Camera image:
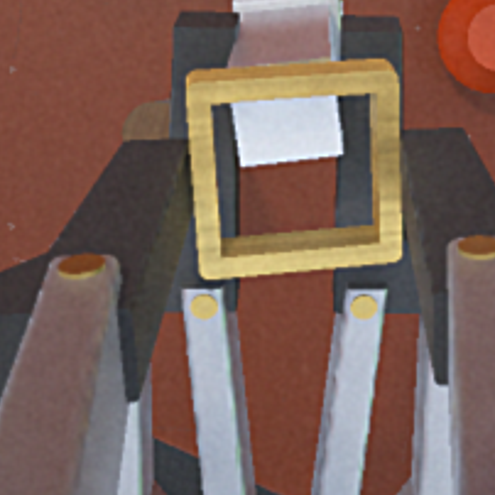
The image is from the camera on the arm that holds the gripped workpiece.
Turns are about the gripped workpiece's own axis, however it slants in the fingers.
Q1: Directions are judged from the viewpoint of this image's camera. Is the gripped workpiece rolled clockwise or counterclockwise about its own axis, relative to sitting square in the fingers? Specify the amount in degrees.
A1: 0°
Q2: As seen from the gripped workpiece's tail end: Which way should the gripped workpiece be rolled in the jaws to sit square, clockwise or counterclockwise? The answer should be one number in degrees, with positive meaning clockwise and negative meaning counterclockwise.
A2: 0
